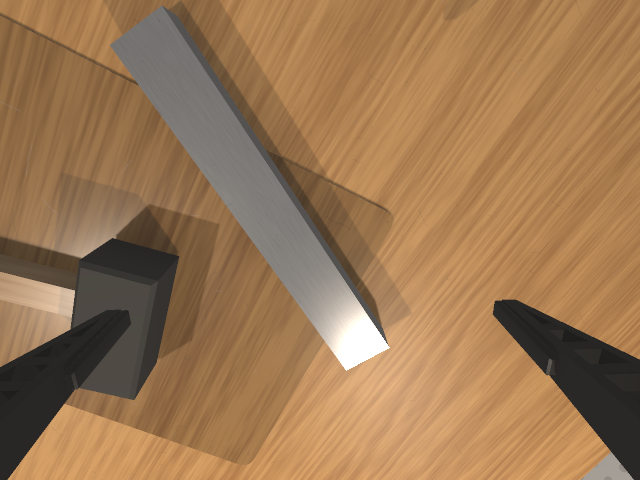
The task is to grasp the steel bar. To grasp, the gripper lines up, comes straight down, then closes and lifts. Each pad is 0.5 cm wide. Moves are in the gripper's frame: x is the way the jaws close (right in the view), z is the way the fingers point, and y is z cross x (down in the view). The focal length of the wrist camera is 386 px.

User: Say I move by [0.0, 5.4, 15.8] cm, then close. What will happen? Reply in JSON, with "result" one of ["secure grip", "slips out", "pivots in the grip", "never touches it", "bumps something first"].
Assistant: {"result": "pivots in the grip"}

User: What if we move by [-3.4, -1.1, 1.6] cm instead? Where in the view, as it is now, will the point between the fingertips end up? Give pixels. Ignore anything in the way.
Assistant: [207, 260]

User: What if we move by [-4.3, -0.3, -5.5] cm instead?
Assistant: [48, 476]

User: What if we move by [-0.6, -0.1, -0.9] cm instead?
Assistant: [292, 327]

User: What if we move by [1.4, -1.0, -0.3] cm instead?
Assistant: [362, 284]
